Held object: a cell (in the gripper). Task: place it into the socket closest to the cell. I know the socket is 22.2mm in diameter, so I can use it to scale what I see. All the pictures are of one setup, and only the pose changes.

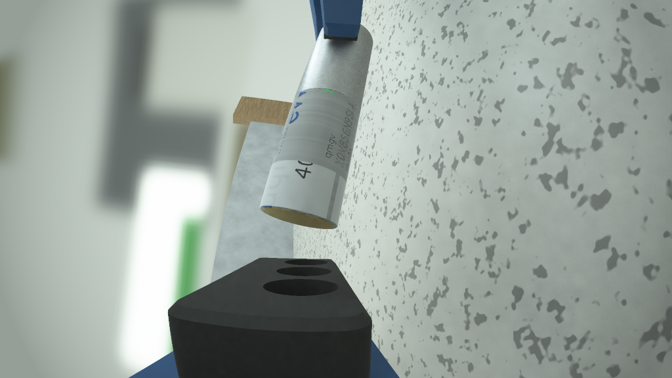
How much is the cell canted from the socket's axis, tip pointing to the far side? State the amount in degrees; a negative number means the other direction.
-7

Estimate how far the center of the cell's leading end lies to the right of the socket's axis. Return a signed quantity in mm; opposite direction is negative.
-0.8
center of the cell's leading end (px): [297, 219]

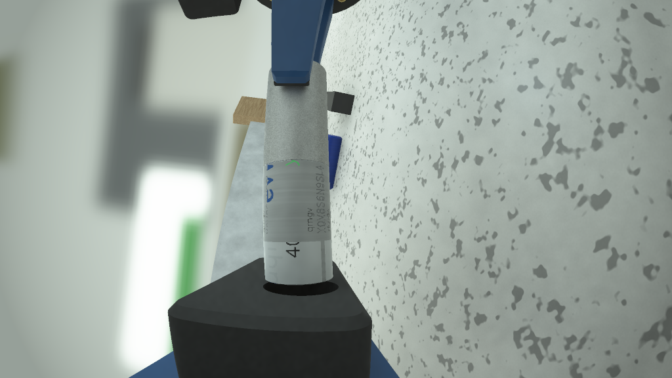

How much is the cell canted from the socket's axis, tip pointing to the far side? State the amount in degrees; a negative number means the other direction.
0

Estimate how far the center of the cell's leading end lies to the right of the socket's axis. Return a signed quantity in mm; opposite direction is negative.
-0.5
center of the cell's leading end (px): [299, 278]

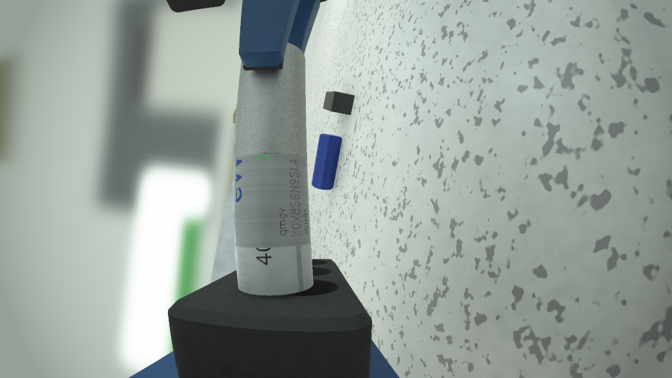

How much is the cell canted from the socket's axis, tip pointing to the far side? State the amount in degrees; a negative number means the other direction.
1

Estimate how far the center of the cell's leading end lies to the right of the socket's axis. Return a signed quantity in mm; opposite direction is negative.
-7.1
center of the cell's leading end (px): [275, 286]

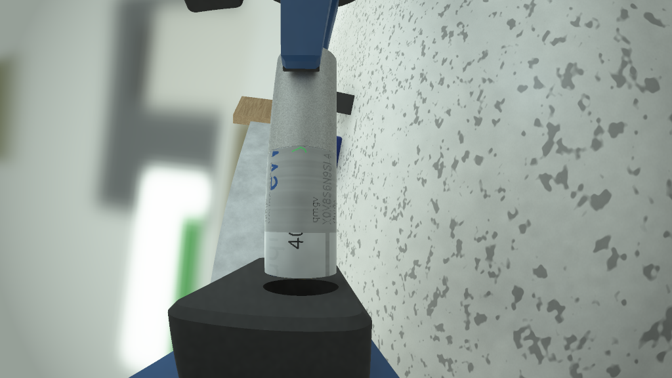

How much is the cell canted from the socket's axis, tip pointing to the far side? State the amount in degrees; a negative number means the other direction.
0

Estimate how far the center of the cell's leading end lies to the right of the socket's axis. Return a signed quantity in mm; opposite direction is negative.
0.0
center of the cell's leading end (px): [300, 272]
